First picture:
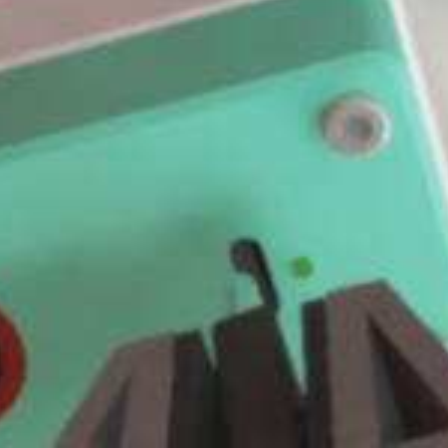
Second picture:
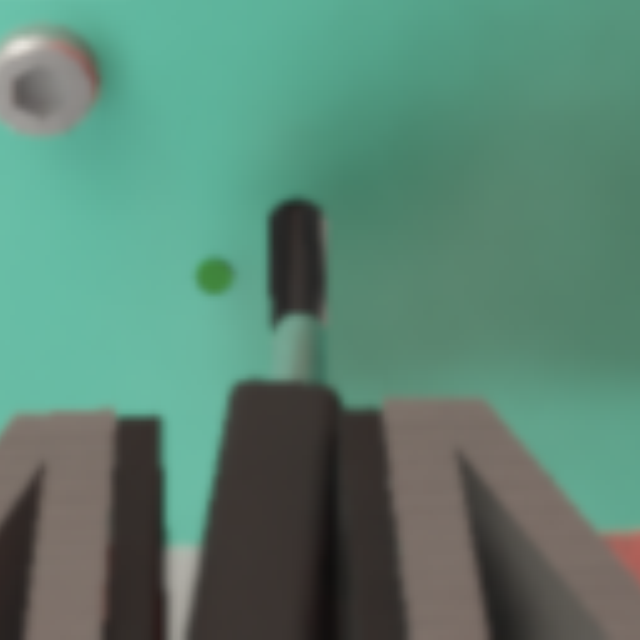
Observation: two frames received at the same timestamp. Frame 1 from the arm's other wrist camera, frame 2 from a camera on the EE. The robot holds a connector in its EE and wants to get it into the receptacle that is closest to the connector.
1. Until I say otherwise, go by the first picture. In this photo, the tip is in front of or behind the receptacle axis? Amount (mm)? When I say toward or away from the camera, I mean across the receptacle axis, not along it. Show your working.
The first picture: tip at [249, 312], receptacle at [255, 278]
The second picture: tip at [303, 381], receptacle at [297, 270]
Let g be the gap along the axis, d the offset away from the first picture's camera, and s the offset to the right in the first picture
s ≈ -0.5 mm
In the first picture it looks 2.6 mm out along the axis: 0.63 g + 0.78 d = 2.6
In the second picture it looks 5.2 mm out along the axis: 0.61 g - 0.75 d - 0.25 s = 5.2
Solving: g = 6.2 mm, d = -1.7 mm
Answer: 1.7 mm in front
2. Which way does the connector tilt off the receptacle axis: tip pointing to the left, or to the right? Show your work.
Tip at [249, 312]
10 mm back along its center line: [266, 399]
If it were straight, that would be at [249, 405]
The difference has a component of 17.8 px to the right
At about 13.04 px/mm, that's 17.8 / 13.04 = 1.4 mm
Its rear end leans asin(1.4 / 10) = 8° that way, so its tip points to the left
Answer: left
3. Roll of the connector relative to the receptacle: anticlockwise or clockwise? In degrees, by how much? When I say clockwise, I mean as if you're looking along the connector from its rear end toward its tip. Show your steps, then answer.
Across its tip, its midline runs from [235, 318] to [263, 307]
Matched to the receptacle, that would run from [235, 318] to [263, 307]
So it's rolled about 0°
Answer: 0 deg
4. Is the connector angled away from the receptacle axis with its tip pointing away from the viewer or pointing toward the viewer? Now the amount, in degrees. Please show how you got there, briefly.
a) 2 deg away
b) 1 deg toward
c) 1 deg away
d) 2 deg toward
Tip at [249, 312]
10 mm back along its center line: [266, 399]
If it were straight, that would be at [249, 405]
The difference has a component of 4.4 px toward the viewer
At about 10.71 px/mm, that's 4.4 / 10.71 = 0.4 mm
Its rear end leans asin(0.4 / 10) = 2° that way, so its tip points away from the viewer
Answer: a
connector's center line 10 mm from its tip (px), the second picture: [281, 533]
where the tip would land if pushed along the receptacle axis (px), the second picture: [297, 298]
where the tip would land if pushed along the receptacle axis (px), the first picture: [249, 263]
